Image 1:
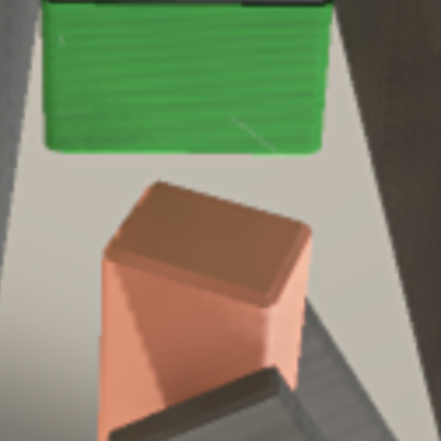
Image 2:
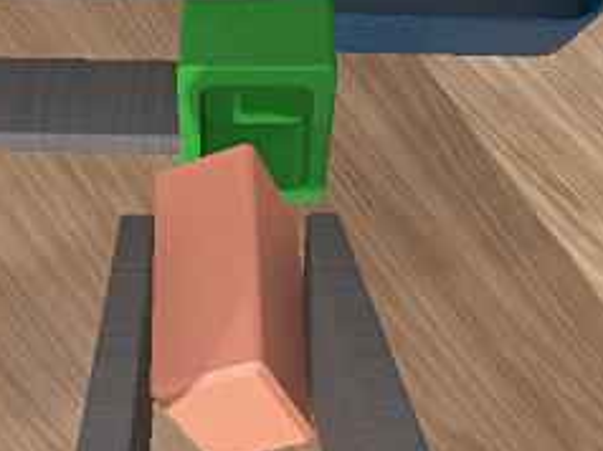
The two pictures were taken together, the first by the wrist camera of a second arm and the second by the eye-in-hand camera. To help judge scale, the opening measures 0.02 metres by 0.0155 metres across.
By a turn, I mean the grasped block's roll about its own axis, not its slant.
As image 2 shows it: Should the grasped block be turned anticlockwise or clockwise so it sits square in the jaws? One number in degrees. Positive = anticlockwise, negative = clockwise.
-25
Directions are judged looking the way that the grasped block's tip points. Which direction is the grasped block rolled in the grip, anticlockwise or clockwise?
anticlockwise
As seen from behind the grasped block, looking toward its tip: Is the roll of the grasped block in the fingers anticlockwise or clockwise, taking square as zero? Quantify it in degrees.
anticlockwise, 25 deg
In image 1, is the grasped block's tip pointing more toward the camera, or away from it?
toward
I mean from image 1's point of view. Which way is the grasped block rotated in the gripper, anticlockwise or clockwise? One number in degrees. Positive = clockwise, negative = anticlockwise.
25
